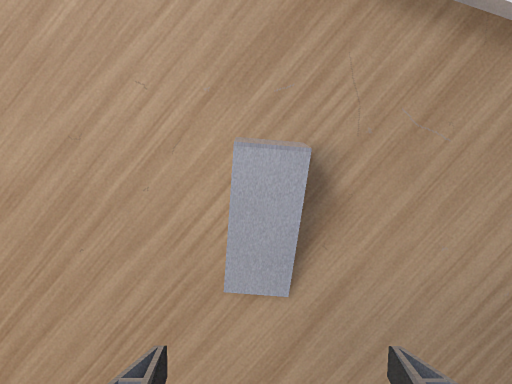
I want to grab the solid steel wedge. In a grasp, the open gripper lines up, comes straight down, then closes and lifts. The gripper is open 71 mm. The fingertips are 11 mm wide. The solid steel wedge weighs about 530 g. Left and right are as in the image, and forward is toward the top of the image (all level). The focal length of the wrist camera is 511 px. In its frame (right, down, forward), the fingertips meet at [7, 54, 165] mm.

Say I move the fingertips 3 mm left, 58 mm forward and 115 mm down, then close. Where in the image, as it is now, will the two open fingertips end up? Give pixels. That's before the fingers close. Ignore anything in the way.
[193, 148] and [328, 150]

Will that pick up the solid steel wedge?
Yes
